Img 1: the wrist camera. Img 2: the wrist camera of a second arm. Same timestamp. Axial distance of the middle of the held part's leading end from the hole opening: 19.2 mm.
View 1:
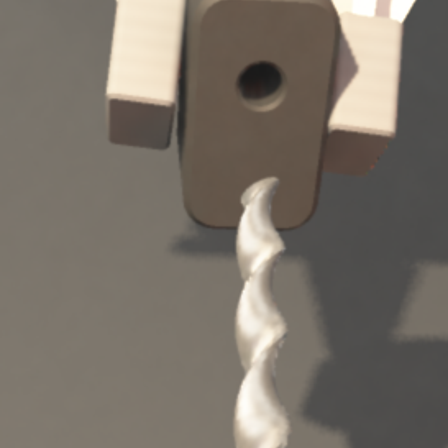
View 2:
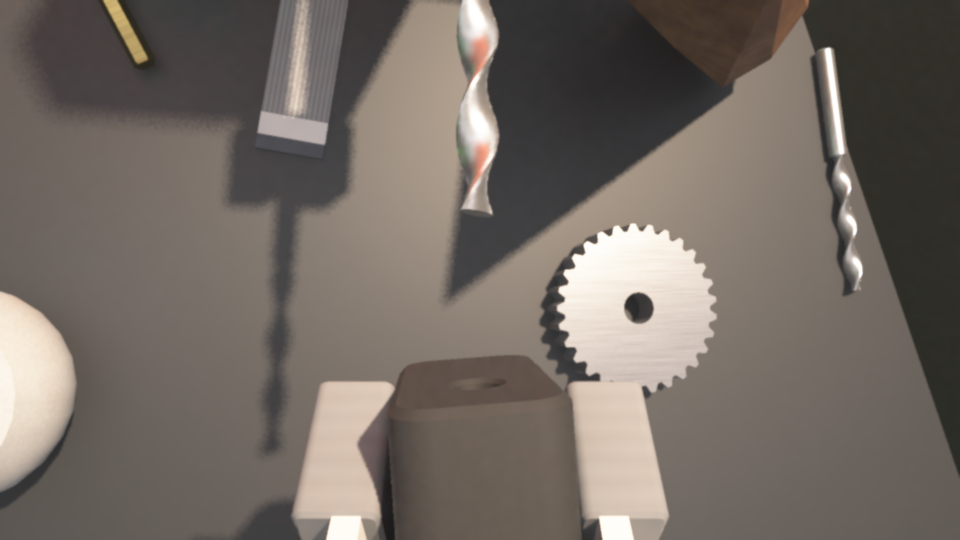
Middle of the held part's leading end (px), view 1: (260, 190)
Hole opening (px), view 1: (261, 86)
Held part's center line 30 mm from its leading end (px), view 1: (262, 374)
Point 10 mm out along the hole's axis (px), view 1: (270, 116)
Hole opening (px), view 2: (476, 383)
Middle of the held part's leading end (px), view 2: (477, 213)
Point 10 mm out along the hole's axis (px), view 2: (470, 293)
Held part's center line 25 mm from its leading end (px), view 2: (477, 17)
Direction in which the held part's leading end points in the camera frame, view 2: [0.00, 0.99, -0.15]
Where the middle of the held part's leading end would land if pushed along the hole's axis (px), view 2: (487, 374)
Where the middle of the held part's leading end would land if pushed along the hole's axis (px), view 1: (244, 125)
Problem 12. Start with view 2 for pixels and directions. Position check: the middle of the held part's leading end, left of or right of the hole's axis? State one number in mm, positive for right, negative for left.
1
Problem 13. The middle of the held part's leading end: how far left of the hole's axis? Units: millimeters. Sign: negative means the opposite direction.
-1
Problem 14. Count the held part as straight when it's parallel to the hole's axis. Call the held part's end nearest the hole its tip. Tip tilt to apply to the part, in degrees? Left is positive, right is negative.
-4.0°
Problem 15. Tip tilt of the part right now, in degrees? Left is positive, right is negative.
+4.0°
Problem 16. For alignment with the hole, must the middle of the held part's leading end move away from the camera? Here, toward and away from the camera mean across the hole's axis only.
No
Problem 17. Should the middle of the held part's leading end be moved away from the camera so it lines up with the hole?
No
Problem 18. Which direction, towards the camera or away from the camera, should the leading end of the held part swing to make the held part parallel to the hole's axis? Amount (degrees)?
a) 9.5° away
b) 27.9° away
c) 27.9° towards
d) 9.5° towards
a
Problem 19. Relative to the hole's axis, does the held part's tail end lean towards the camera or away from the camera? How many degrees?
Away, 9.5°
